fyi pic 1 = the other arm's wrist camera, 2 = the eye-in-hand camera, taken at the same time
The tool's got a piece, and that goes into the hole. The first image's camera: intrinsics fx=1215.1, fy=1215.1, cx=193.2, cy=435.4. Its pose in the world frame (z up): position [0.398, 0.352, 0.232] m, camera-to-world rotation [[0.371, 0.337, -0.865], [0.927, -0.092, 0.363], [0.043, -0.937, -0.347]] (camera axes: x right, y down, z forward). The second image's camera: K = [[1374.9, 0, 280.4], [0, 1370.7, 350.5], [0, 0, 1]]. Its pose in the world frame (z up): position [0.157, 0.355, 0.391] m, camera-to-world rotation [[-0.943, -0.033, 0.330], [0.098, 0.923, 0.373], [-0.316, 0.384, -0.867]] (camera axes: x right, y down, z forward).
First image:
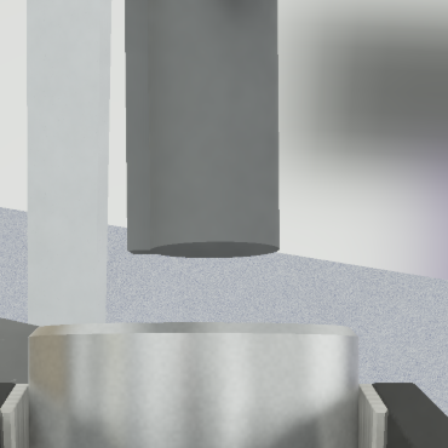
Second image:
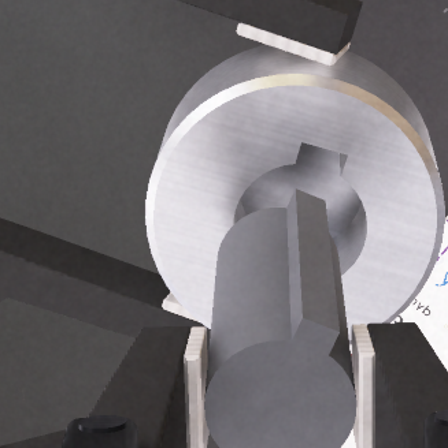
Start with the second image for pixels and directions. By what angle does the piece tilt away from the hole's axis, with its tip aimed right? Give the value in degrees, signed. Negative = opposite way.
-2

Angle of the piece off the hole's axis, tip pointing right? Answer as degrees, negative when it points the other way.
-2

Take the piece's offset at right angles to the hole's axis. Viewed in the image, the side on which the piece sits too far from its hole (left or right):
Left

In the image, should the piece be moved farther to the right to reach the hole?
Yes

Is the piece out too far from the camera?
Yes

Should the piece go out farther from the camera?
No

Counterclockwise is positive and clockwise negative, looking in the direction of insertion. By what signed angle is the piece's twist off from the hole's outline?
-7°

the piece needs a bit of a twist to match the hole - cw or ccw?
ccw
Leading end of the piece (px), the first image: [214, 250]
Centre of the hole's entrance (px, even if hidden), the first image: [196, 328]
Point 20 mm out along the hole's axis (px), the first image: [196, 197]
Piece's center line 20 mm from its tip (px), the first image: [213, 117]
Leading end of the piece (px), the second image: [277, 265]
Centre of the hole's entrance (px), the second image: [300, 227]
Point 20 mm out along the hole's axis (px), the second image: [298, 274]
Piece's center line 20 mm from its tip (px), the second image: [278, 317]
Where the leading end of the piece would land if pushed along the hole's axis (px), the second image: [279, 238]
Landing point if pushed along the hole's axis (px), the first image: [214, 327]

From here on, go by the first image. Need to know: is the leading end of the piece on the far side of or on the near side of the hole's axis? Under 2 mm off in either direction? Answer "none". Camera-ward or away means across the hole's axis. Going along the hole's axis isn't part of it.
Near side

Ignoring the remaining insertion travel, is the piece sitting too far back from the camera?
No.
